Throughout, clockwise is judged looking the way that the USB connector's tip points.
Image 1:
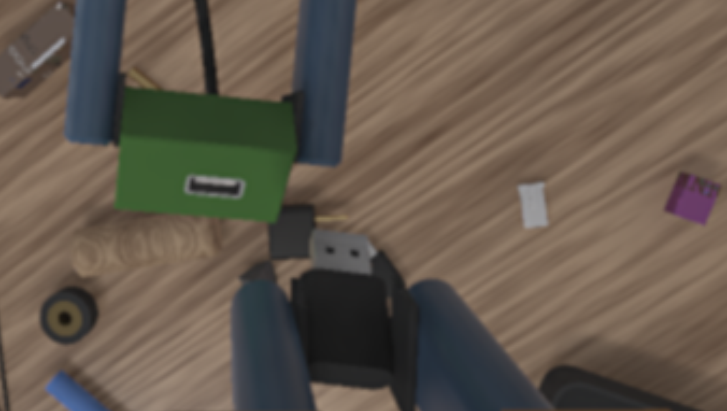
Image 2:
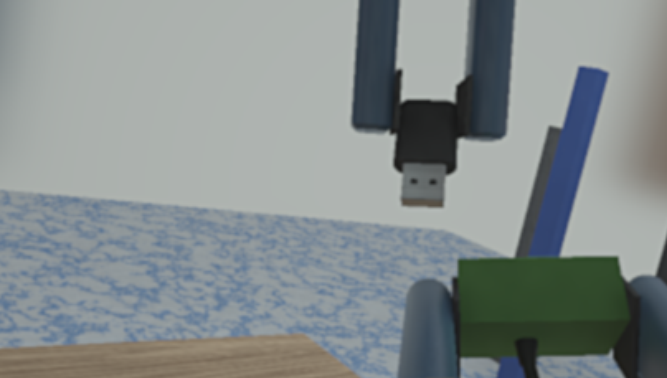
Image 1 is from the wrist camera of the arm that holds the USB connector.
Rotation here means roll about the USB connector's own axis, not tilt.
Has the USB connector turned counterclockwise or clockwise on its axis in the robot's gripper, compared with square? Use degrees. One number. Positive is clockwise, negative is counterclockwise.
+7.6
